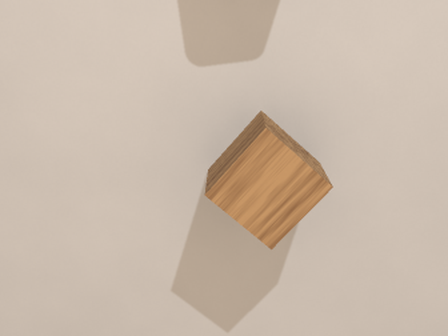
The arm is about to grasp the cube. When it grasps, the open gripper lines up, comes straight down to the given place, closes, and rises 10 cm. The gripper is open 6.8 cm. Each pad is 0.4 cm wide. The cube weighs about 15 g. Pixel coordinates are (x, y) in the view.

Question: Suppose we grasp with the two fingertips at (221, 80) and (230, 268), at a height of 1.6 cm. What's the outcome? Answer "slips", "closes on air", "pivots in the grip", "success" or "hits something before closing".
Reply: slips
